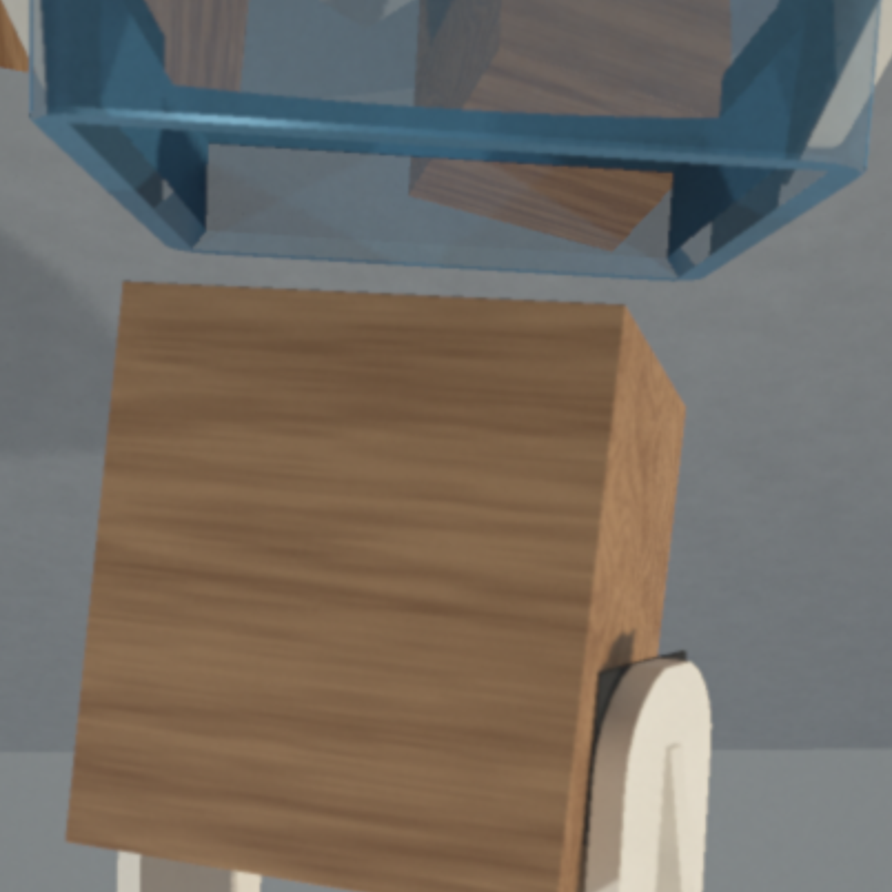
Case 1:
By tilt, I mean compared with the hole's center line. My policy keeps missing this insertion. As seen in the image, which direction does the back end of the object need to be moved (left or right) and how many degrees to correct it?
Right, 4 degrees
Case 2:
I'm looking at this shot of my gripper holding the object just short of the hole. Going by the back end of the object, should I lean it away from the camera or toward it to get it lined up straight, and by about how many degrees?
Away from the camera, 6°
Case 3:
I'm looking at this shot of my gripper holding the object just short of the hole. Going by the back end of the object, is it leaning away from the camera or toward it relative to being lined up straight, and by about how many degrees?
Toward the camera, 6°
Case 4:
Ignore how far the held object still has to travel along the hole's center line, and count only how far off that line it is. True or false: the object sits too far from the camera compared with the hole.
True
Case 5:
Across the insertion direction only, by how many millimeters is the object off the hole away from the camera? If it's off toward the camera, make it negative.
+6.8 mm
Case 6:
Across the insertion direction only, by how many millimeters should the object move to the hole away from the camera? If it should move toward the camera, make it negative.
-6.8 mm
